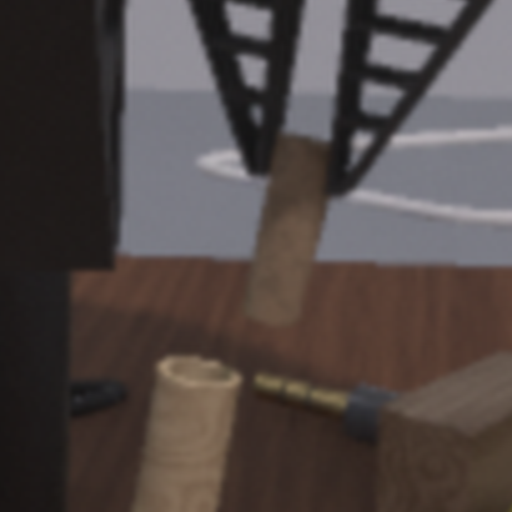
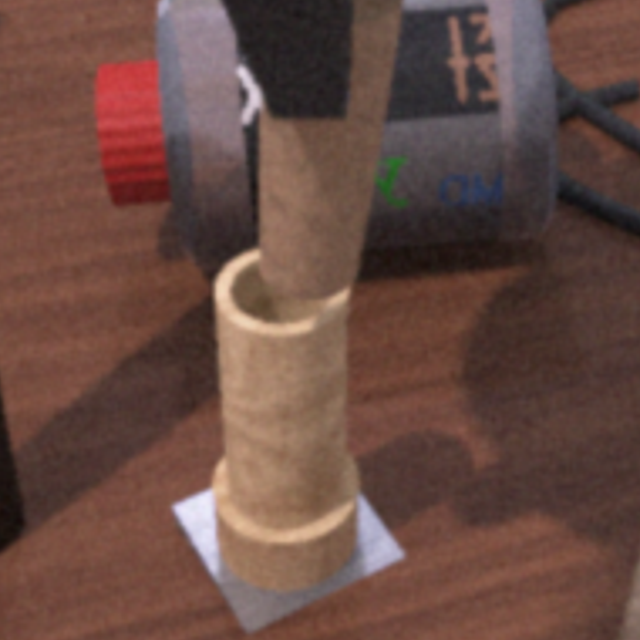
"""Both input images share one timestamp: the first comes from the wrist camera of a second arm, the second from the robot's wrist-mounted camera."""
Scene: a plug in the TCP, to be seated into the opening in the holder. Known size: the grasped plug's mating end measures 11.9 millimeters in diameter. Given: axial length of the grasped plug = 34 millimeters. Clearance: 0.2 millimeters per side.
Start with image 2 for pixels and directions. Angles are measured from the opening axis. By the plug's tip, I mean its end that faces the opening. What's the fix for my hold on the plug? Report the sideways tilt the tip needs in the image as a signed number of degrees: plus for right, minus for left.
4°

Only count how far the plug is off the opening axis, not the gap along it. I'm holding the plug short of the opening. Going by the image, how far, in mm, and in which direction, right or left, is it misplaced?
3.0 mm, right

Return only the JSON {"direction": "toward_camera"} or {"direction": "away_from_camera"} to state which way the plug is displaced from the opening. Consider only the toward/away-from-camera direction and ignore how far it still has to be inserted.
{"direction": "toward_camera"}

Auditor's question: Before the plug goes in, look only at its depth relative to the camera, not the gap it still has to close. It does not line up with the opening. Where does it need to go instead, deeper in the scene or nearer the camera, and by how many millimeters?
Deeper in the scene, 10.7 mm

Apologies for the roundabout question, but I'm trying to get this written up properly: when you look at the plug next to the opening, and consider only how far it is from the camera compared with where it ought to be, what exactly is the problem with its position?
It's too close to the camera
